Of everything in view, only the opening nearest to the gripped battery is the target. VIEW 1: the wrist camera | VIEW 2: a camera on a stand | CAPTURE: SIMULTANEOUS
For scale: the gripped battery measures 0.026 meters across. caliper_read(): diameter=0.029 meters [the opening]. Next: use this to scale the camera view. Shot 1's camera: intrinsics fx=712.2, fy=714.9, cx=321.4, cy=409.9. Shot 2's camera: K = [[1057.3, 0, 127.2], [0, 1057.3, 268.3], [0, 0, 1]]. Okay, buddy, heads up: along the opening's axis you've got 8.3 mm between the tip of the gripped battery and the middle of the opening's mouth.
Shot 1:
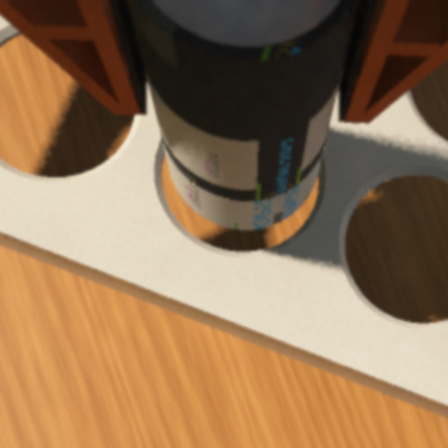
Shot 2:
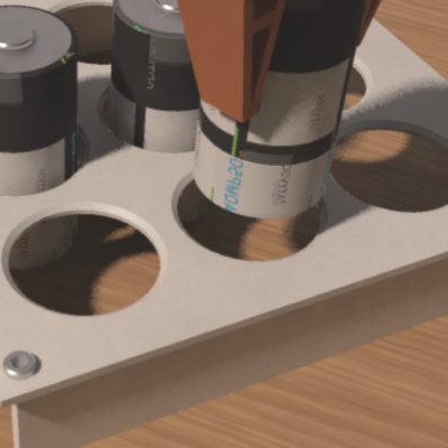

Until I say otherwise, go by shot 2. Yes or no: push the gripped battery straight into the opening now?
Yes. It's lined up and straight, so push it straight in.
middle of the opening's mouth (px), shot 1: (241, 173)
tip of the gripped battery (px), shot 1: (244, 157)
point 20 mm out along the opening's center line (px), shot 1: (240, 118)
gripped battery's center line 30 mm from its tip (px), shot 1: (243, 53)
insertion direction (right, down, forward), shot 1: [-0.10, 0.10, 0.99]
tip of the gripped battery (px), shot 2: (259, 175)
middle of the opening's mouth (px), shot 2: (249, 207)
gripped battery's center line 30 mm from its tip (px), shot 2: (280, 42)
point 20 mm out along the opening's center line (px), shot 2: (262, 126)
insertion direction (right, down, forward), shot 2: [-0.04, 0.72, 0.70]
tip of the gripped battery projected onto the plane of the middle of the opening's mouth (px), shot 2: (254, 207)
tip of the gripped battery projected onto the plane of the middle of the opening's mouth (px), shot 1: (244, 177)
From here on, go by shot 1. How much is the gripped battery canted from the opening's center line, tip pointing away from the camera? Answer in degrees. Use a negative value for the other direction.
0.0
